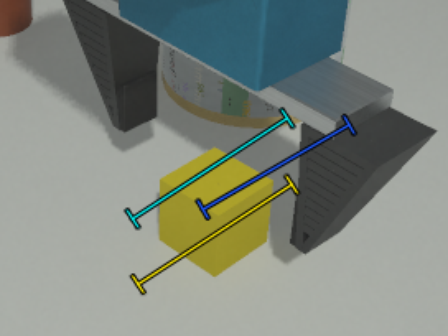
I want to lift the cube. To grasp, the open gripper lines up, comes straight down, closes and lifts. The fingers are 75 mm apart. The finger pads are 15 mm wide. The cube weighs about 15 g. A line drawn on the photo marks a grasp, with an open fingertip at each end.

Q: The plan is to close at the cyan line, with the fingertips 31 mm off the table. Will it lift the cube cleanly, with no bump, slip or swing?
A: No
